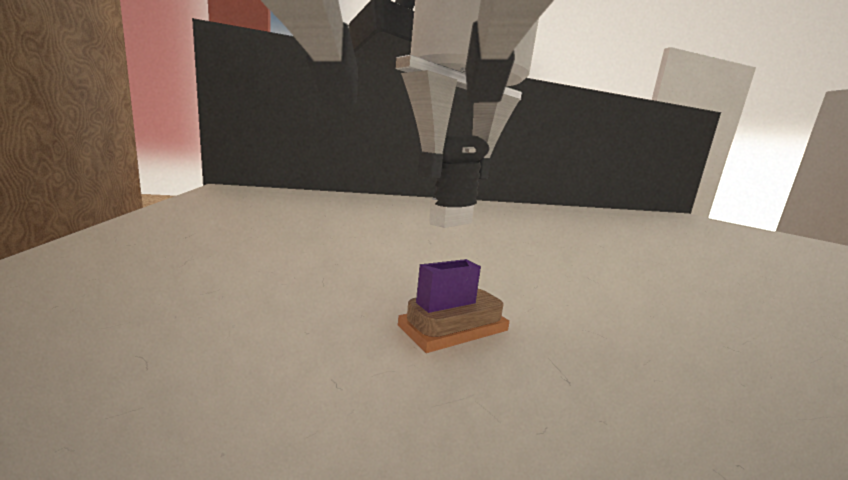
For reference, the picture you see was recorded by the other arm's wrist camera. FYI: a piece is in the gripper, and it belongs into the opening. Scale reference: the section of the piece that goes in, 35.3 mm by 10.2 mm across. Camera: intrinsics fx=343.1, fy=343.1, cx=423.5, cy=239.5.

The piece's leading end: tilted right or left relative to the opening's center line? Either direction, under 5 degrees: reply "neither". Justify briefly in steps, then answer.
Leading end at (454, 223)
50 mm back along its center line: (460, 150)
If it were straight, that would be at (463, 150)
The difference has a component of 2.7 px left
At about 1.52 px/mm, that's 2.7 / 1.52 = 1.8 mm
Its rear end leans asin(1.8 / 50) = 2° that way, so its leading end points right
So: neither

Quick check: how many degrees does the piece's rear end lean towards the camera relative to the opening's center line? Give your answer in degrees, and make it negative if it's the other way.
+7

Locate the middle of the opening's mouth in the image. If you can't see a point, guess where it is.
(450, 265)

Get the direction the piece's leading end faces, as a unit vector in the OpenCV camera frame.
[-0.05, 0.93, 0.37]

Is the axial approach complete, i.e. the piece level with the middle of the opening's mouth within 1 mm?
no

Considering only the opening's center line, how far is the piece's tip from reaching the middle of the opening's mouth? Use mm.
30.3 mm

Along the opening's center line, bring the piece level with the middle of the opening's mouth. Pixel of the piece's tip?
(449, 264)

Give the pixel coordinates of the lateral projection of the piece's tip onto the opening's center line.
(456, 224)
